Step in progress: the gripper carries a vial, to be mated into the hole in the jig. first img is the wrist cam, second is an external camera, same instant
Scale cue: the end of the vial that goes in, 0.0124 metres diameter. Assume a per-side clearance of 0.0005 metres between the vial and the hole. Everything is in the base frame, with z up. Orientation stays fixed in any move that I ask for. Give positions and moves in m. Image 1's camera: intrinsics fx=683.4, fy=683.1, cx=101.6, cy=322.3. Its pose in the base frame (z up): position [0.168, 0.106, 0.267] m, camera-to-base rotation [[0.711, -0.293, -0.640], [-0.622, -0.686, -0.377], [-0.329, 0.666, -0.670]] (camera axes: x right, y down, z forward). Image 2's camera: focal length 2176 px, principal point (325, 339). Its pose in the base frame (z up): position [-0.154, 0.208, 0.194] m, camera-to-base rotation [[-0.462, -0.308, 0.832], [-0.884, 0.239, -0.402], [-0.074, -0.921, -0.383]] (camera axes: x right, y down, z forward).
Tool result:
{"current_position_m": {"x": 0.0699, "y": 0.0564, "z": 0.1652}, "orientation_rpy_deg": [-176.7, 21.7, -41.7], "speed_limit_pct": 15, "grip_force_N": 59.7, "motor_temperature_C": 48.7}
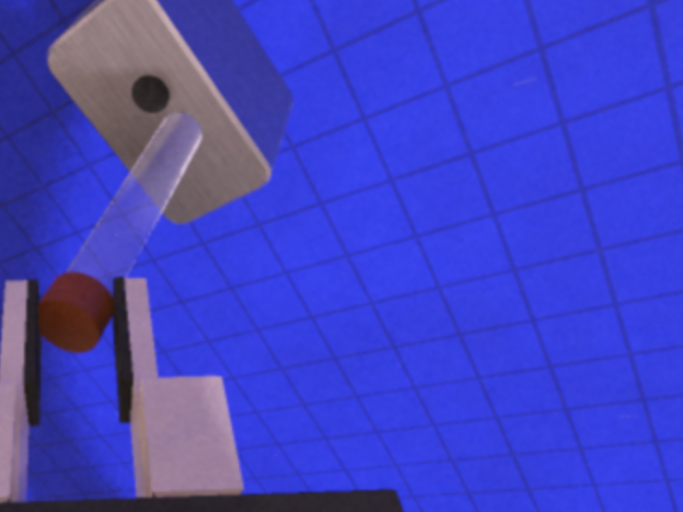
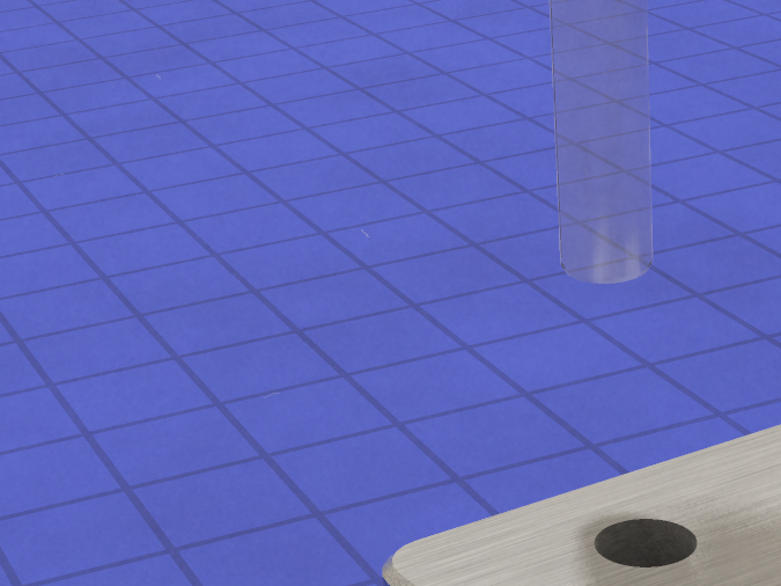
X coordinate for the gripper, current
0.0699 m
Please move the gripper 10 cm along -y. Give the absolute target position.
{"x": 0.0699, "y": -0.0436, "z": 0.1652}
